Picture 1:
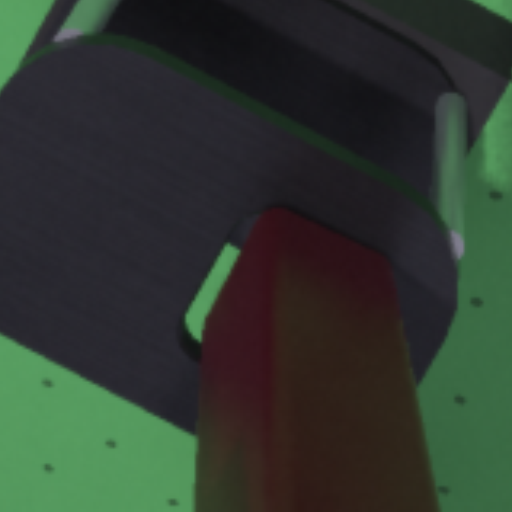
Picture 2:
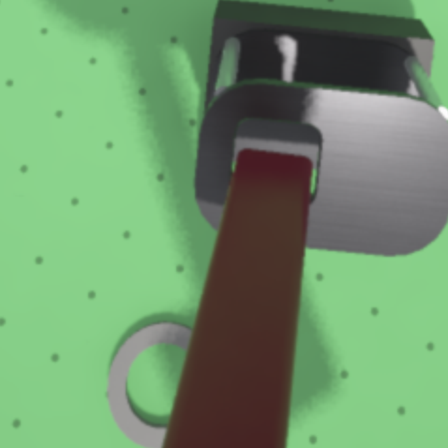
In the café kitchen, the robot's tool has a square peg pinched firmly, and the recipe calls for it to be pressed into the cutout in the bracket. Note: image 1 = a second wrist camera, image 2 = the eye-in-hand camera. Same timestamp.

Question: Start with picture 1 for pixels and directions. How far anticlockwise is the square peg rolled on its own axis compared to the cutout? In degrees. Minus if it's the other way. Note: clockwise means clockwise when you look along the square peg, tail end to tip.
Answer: +1
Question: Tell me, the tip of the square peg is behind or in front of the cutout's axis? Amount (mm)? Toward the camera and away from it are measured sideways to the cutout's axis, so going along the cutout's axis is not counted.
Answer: 4.3 mm in front
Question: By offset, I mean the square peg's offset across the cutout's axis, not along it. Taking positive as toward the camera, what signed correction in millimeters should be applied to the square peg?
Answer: -4.3 mm
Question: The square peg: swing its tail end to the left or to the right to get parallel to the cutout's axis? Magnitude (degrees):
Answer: 7° left
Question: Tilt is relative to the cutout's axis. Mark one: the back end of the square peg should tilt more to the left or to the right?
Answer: left
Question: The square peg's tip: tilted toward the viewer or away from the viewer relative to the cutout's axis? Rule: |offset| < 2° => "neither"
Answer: away
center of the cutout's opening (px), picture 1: (282, 313)
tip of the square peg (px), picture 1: (298, 300)
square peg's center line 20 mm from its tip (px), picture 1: (303, 378)
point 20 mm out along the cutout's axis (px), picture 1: (262, 405)
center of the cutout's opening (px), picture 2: (275, 163)
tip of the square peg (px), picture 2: (272, 185)
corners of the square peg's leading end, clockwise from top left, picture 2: (237, 146), (314, 156), (307, 224), (231, 214)
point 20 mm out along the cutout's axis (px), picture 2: (275, 200)
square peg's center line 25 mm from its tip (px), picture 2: (261, 250)
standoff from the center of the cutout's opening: 3.5 mm
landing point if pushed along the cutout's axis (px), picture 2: (272, 179)
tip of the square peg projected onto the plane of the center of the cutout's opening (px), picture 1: (301, 286)
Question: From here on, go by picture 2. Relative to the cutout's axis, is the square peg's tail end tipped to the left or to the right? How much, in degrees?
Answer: 6° left
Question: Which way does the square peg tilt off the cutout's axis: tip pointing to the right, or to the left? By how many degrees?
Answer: 6° right
